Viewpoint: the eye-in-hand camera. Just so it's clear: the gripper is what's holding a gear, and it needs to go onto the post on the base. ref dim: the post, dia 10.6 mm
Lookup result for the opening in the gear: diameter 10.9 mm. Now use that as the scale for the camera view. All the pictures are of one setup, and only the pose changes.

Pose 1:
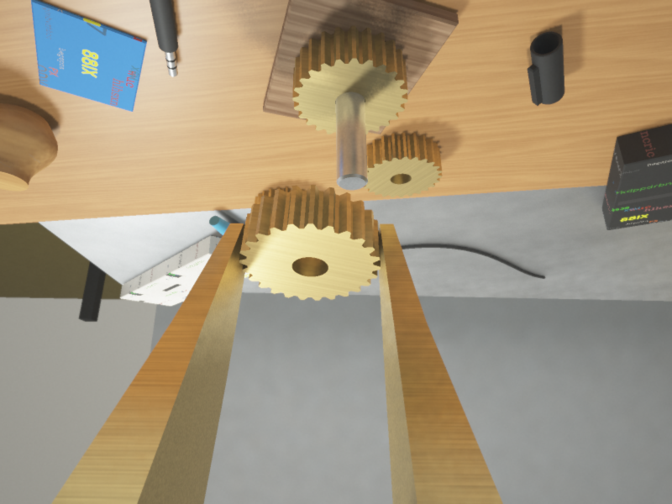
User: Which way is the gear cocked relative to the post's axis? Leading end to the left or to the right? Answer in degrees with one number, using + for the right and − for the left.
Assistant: 1.7
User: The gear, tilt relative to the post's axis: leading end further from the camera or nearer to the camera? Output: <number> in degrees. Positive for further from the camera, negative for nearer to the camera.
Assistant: 14.7
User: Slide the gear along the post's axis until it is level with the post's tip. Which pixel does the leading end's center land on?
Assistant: (313, 179)
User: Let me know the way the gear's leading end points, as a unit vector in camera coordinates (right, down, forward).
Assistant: [0.02, -0.82, 0.57]

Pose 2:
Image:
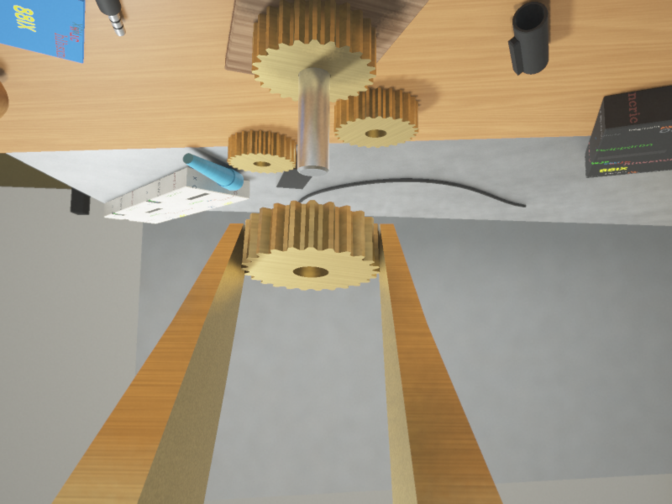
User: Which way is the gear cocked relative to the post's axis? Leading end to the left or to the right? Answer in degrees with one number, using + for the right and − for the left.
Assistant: 1.0
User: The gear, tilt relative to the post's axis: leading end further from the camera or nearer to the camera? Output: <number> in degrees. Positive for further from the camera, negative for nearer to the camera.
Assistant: 15.4
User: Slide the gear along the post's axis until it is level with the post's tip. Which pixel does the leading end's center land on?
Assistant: (313, 168)
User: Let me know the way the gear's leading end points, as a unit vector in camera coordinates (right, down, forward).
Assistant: [0.01, -0.94, 0.35]

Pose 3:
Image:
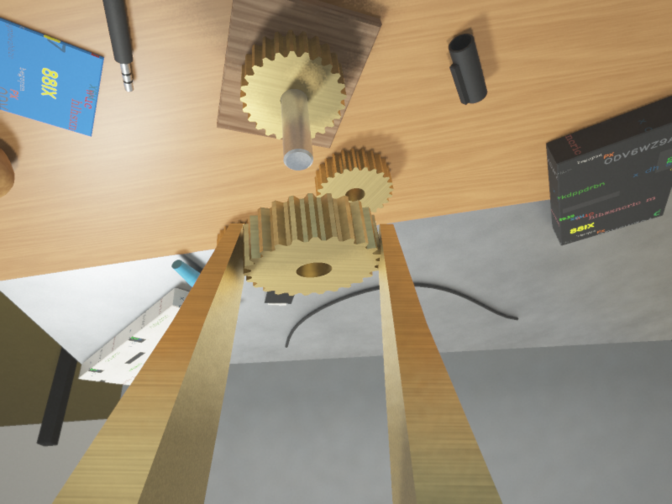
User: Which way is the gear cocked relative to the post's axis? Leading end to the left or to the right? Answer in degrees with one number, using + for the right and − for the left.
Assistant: -1.4
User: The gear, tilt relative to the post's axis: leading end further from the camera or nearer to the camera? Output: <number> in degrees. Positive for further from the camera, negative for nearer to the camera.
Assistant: -6.7
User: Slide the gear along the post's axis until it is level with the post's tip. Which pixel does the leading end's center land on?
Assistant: (304, 161)
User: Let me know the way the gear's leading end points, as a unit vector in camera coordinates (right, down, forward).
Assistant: [-0.12, -0.89, 0.44]

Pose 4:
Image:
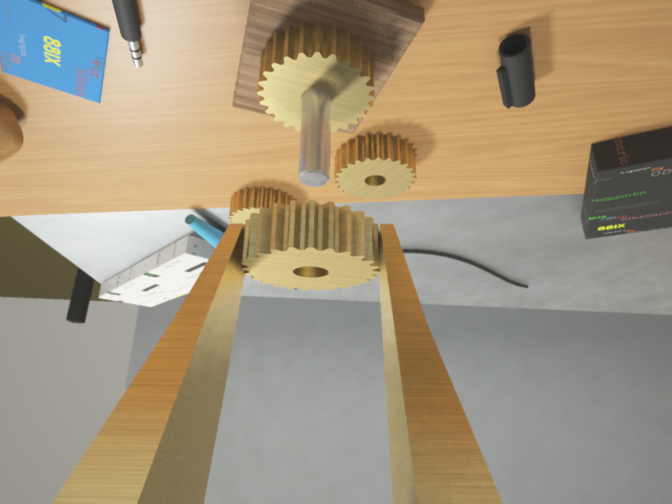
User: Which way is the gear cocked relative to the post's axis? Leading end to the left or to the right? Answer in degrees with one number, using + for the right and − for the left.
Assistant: 0.0
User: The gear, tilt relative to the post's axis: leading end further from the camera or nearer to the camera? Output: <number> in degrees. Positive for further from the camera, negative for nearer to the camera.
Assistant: 0.0
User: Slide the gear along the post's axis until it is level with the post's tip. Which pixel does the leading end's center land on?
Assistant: (313, 179)
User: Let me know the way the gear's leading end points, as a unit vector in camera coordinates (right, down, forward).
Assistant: [0.01, -0.94, 0.35]

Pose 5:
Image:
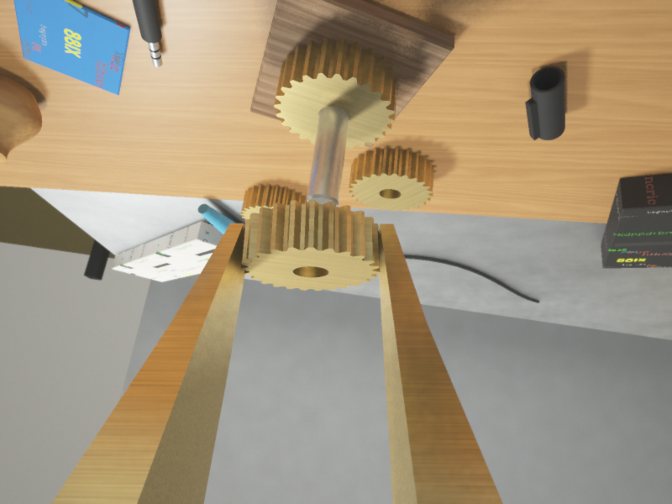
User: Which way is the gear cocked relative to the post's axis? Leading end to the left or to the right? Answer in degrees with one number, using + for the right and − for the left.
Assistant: -5.7
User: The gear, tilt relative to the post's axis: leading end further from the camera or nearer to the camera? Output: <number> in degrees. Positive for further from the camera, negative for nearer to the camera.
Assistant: 3.3
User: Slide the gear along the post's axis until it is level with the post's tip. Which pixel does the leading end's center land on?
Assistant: (316, 202)
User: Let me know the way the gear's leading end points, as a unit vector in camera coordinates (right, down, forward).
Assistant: [0.01, -0.94, 0.35]

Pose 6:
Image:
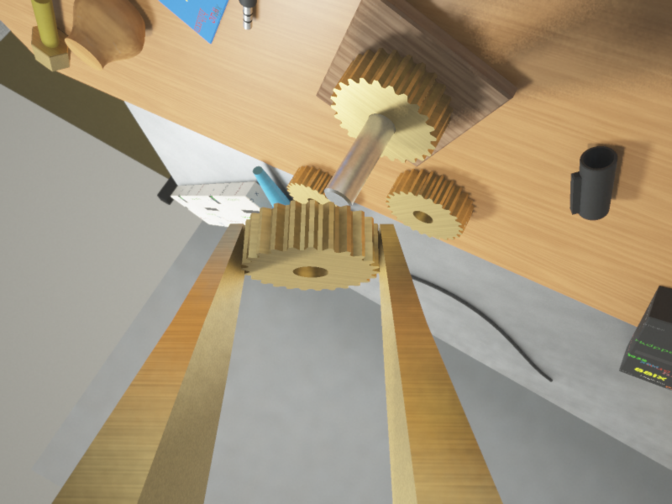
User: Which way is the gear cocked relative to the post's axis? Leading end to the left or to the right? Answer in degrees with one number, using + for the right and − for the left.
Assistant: -26.6
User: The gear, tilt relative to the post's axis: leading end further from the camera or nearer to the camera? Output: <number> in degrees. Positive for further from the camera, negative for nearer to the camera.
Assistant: 10.2
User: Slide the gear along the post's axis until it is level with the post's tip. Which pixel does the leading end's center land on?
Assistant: (335, 192)
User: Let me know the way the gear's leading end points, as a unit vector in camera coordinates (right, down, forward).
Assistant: [0.01, -0.94, 0.35]

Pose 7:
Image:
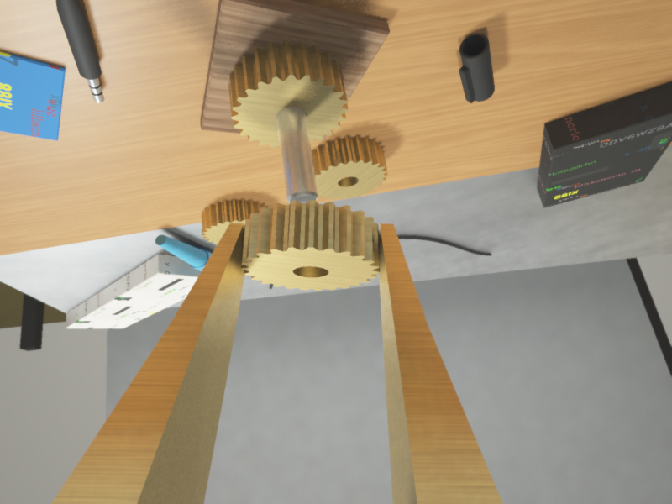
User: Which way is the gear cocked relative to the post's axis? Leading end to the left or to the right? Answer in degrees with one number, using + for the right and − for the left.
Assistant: 9.3
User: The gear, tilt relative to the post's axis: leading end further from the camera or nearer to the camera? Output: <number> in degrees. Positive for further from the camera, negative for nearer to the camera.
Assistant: 2.6
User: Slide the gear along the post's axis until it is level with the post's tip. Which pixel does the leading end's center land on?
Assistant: (306, 193)
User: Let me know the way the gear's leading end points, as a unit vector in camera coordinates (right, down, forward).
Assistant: [0.01, -0.94, 0.35]
